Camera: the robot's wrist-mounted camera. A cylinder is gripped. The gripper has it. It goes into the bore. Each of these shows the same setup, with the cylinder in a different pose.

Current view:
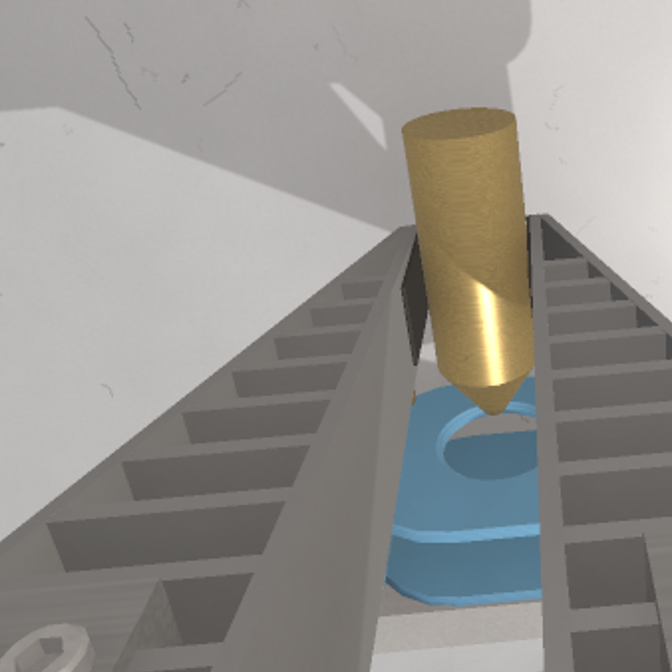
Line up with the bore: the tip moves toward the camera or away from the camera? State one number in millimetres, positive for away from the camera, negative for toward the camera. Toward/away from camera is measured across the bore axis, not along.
0
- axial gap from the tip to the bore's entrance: 7 mm

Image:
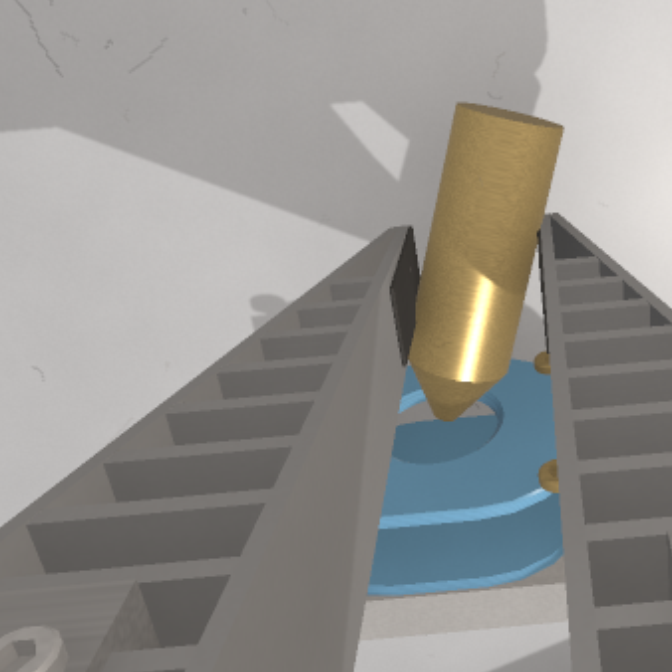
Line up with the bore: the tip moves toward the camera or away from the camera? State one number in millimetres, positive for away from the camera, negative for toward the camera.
1
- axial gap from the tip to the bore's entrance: 2 mm

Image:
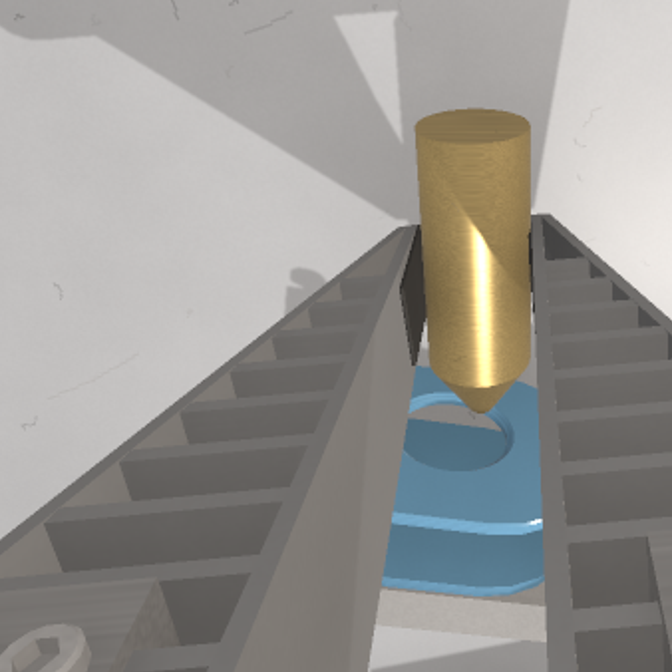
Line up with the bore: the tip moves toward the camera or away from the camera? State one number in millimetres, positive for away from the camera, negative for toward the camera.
0
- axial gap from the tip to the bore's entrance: 7 mm

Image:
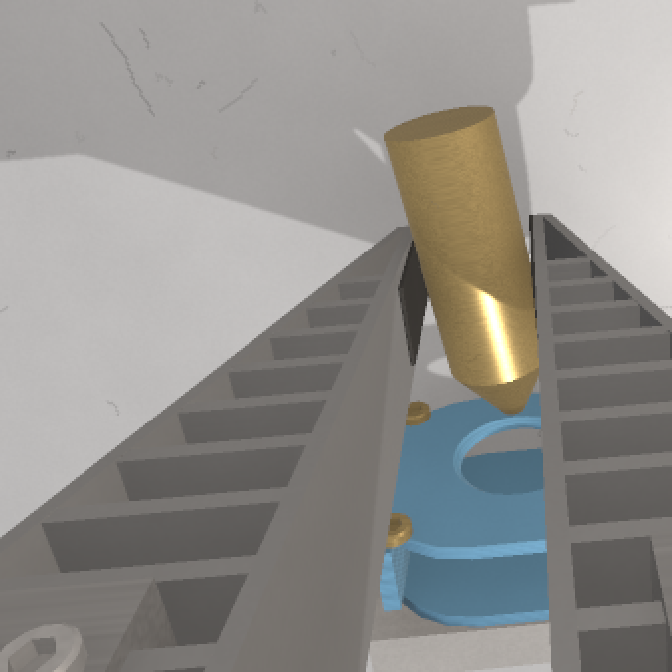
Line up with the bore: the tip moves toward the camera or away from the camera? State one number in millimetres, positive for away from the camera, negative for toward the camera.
-4
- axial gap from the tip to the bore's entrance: 8 mm

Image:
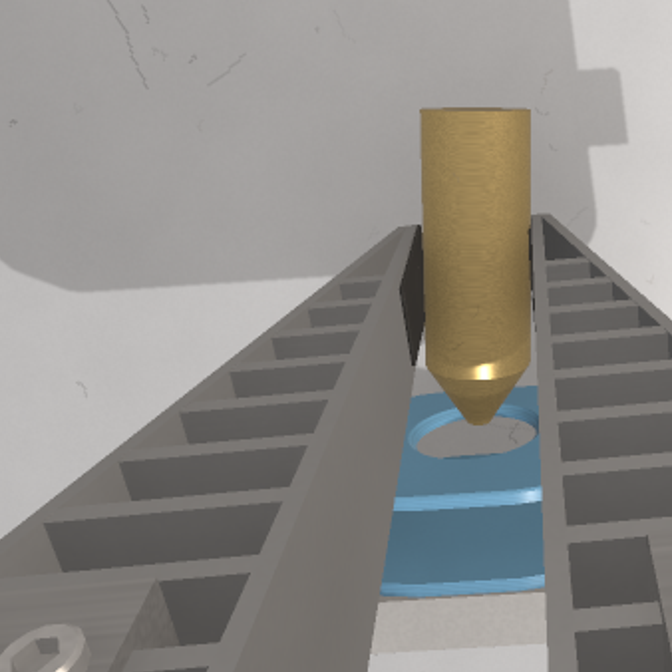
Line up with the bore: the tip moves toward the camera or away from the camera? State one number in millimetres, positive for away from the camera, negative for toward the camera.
-2
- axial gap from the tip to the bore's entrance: 1 mm

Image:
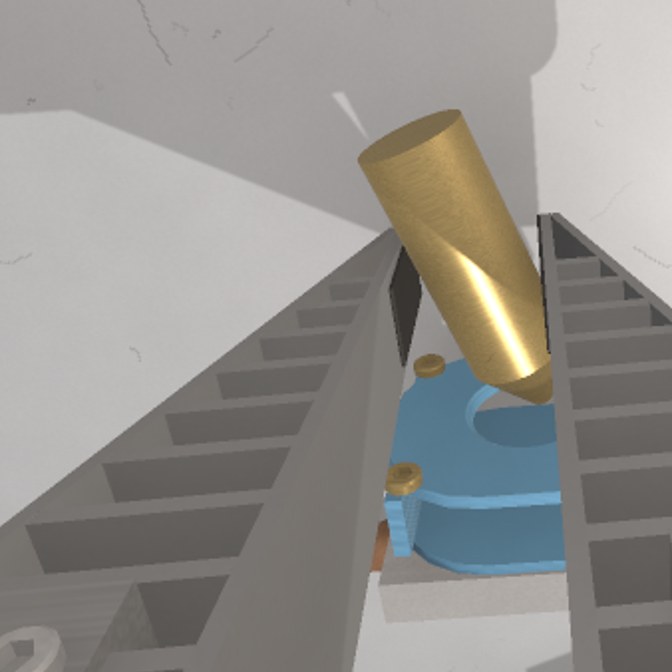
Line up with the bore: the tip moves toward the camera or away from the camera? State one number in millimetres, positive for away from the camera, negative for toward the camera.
-2
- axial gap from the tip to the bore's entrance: 1 mm

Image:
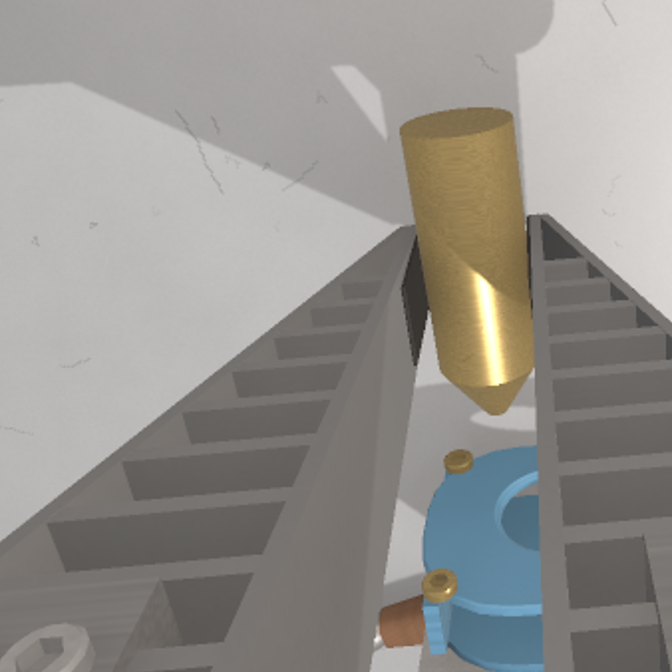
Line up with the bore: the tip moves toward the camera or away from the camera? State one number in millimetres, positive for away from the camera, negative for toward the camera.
1
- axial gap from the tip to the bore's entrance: 27 mm

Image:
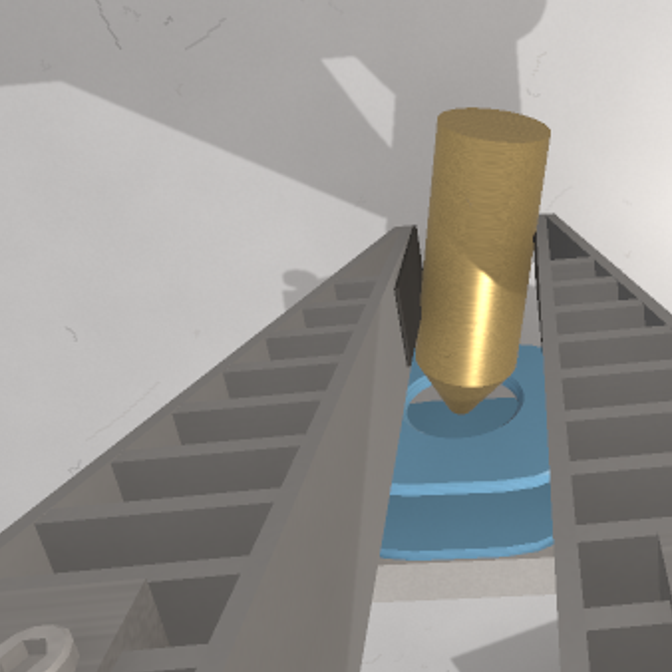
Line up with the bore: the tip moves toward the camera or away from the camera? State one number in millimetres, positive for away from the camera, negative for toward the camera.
4
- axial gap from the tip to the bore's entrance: 0 mm
